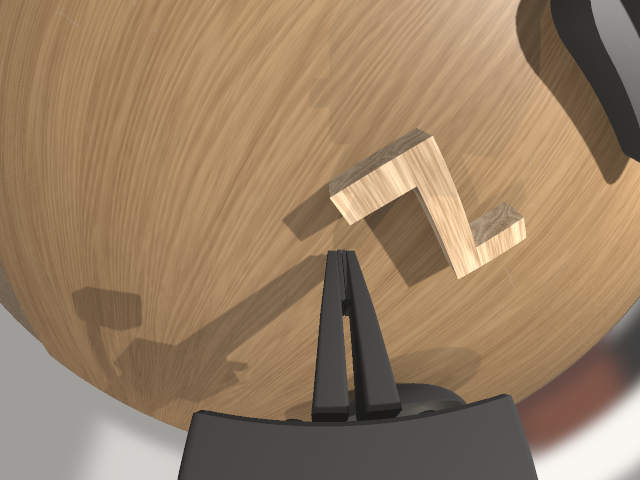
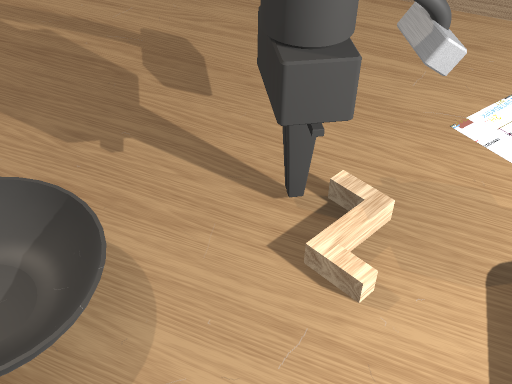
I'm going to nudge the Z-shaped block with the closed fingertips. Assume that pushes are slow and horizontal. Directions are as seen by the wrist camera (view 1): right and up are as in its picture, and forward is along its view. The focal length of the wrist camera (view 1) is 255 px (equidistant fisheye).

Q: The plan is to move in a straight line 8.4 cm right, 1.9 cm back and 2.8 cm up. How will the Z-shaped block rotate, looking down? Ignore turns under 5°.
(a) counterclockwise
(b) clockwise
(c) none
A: a

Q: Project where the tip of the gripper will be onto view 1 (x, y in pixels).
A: [488, 208]

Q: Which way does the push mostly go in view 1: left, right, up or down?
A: right

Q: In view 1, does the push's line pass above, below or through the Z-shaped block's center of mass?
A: Below it

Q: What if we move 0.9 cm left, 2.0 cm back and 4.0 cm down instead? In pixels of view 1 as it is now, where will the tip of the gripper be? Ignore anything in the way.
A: [325, 339]
